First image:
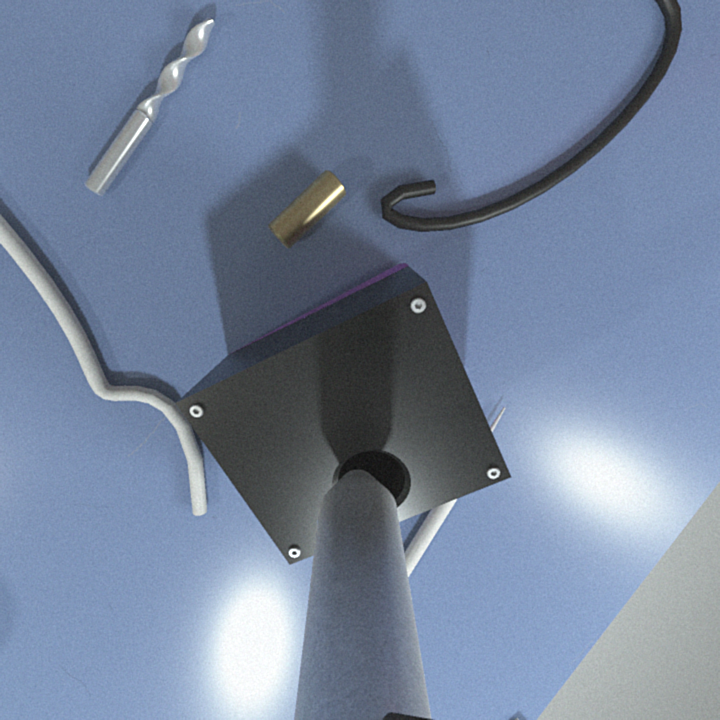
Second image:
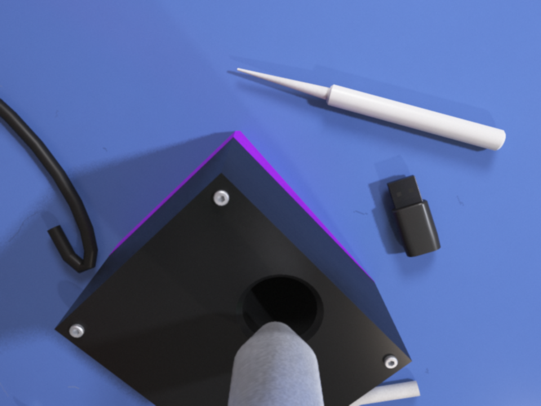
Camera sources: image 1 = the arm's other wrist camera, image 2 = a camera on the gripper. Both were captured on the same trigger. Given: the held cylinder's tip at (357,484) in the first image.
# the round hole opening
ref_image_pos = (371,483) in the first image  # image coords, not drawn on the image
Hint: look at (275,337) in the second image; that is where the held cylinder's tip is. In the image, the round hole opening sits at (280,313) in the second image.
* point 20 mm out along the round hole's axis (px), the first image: (372,521)
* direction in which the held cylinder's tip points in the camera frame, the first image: [-0.03, -0.31, 0.95]
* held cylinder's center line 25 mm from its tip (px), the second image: (275,393)
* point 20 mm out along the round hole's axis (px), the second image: (282,353)
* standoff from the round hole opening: 5 mm
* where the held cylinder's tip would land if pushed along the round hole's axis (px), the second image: (274,328)
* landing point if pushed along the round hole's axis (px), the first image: (357,475)
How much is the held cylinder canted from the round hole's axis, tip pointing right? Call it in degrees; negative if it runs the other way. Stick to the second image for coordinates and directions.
1
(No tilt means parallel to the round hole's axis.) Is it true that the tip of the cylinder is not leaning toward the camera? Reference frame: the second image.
Yes
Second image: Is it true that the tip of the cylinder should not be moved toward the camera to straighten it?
No
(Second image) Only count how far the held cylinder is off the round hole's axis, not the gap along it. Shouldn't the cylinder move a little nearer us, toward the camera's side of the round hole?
Yes
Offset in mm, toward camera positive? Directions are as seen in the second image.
-6 mm
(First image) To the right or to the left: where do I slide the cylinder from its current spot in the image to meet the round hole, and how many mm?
To the right, 5 mm
